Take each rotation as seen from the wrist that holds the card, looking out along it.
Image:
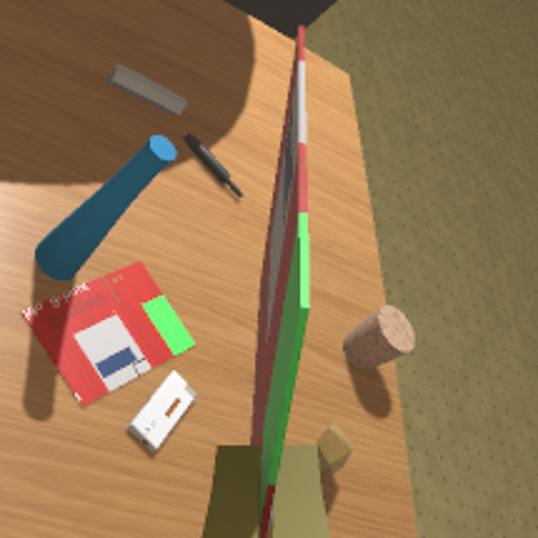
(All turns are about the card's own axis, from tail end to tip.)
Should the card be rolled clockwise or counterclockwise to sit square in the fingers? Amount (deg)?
Counterclockwise, 7.5°

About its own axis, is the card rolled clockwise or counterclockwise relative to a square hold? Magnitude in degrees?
Clockwise, 7.5°
